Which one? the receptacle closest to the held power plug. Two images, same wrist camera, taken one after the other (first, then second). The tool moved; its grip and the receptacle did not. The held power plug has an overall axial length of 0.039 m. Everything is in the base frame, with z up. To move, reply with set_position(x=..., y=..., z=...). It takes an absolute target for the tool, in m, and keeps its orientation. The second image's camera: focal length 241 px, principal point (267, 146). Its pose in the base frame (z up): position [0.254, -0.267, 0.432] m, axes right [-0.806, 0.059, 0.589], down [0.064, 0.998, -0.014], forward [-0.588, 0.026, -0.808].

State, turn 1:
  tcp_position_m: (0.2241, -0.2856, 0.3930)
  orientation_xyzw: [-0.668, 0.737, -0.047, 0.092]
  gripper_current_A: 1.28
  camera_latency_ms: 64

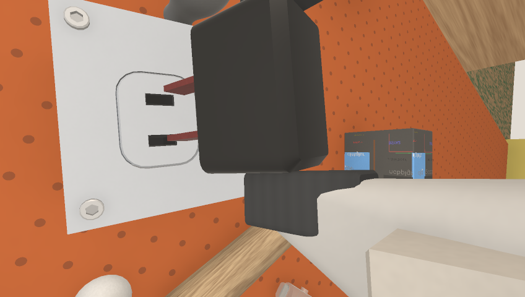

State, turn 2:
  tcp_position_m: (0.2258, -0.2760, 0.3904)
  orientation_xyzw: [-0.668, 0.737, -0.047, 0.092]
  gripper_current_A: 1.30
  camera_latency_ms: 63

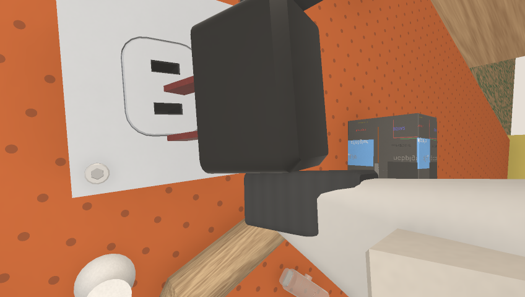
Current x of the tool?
0.2258 m
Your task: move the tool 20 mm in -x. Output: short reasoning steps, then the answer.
Now at (0.2258, -0.2760, 0.3904)
Move by (-0.0200, 0.0000, 0.0000)
x: 0.2258 - 0.0200 = 0.2058
y: -0.2760 + 0.0000 = -0.2760
z: 0.3904 + 0.0000 = 0.3904
So: set_position(x=0.2058, y=-0.2760, z=0.3904)
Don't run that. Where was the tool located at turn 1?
(0.2241, -0.2856, 0.3930)
